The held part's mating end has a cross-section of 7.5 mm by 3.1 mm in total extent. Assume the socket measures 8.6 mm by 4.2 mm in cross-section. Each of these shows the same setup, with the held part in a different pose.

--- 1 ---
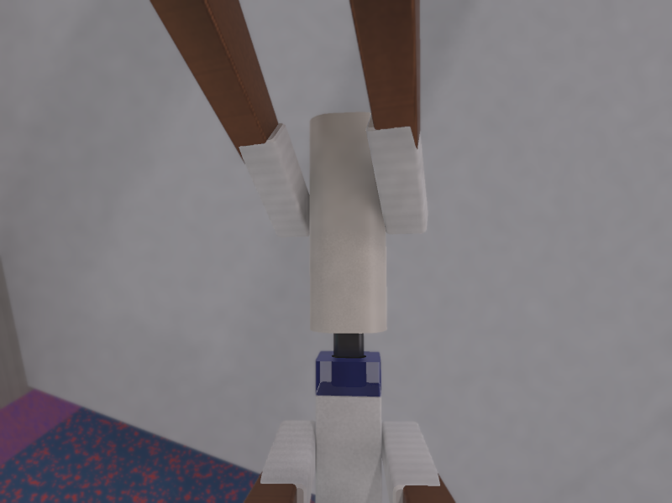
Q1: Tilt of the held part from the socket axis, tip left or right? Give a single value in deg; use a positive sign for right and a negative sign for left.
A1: 0

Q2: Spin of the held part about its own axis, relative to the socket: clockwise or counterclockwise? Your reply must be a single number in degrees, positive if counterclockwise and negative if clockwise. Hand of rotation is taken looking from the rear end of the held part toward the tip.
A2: 0

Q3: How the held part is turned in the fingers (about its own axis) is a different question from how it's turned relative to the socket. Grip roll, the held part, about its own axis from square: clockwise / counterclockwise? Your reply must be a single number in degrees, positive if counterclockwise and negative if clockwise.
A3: 14

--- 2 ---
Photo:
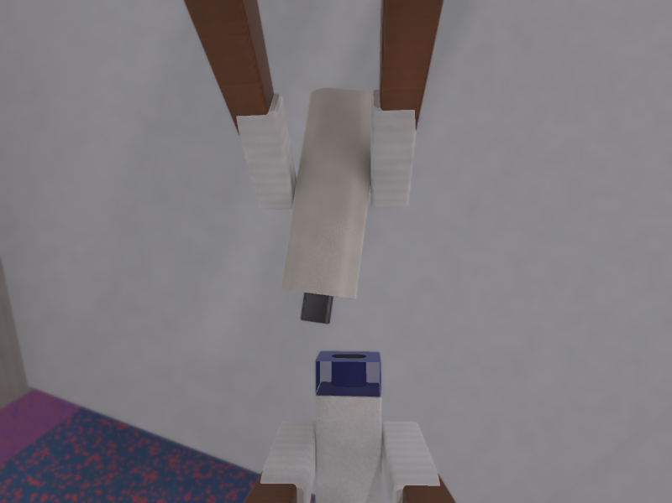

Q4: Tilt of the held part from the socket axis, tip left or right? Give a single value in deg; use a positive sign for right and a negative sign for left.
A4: -8

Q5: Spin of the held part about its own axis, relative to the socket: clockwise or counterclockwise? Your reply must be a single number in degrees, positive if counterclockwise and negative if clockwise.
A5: 0

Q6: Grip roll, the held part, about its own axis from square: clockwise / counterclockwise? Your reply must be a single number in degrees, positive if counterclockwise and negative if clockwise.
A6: 0
